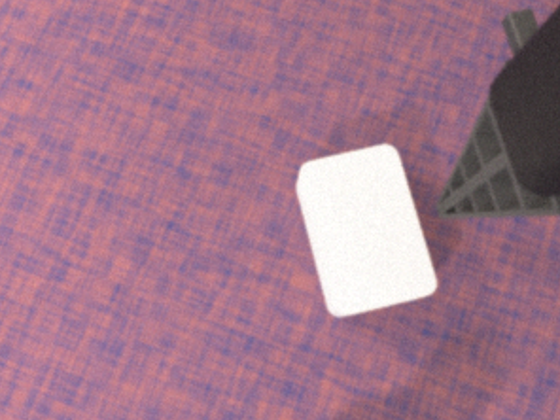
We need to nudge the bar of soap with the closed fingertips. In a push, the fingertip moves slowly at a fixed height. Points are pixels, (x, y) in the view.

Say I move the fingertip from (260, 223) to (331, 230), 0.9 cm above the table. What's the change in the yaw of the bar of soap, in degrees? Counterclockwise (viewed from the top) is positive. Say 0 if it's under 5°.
0
